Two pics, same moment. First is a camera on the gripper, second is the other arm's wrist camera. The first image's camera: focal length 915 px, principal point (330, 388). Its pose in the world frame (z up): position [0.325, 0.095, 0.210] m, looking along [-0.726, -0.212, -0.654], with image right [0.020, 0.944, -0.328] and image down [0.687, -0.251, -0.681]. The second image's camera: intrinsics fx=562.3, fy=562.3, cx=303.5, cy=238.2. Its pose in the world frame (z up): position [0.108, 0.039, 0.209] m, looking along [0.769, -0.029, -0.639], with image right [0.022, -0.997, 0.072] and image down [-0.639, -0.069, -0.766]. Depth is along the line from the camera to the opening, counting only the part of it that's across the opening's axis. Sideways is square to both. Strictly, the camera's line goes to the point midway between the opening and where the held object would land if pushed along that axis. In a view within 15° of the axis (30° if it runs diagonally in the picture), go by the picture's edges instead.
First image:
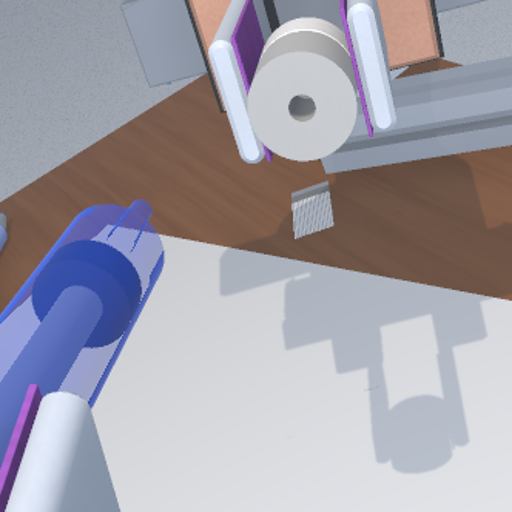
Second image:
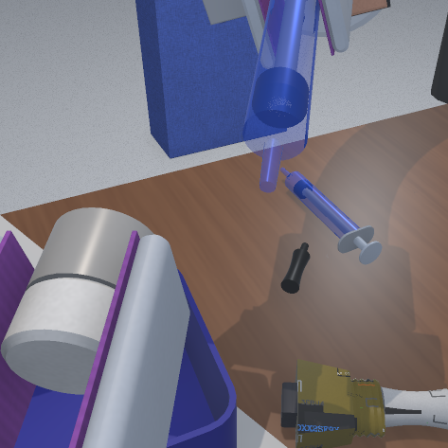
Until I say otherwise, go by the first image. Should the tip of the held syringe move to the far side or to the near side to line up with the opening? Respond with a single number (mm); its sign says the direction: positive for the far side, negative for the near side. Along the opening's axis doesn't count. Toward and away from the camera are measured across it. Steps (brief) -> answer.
The first image: tip at (141, 209), opening at (302, 108)
The second image: tip at (267, 187), opening at (108, 244)
Let g be the gap along the axis, d the offset away from the first image's camera, and s the offset to the right in the first image
s ≈ -18.8 mm
In the first image it looks 19.6 mm out along the axis: 0.31 g + 0.93 d + 0.18 s = 19.6
In the second image it looks 20.1 mm out along the axis: 0.8 g - 0.28 d - 0.54 s = 20.1
Solving: g = 18.9 mm, d = 18.4 mm
Answer: -18.4
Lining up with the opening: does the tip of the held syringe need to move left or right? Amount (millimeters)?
18.8 mm right
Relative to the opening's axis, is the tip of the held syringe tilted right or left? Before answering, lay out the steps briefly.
Tip at (141, 209)
50 mm back along its center line: (31, 383)
If it were straight, that would be at (52, 392)
The difference has a component of 22.4 px left
At about 9.29 px/mm, that's 22.4 / 9.29 = 2.4 mm
Its back end leans asin(2.4 / 50) = 3° that way, so its tip points right
Answer: Right
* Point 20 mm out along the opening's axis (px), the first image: (294, 151)
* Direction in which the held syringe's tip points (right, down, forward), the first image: [0.07, -0.55, 0.83]
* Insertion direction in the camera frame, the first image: [0.03, -0.57, 0.82]
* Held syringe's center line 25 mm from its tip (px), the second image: (279, 108)
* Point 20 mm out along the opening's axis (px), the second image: (134, 167)
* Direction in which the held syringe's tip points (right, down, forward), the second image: [-0.07, 0.77, -0.63]
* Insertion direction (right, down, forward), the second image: [-0.03, 0.75, -0.66]
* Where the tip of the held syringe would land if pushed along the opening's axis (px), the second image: (259, 260)
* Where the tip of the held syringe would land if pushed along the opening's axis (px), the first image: (163, 164)
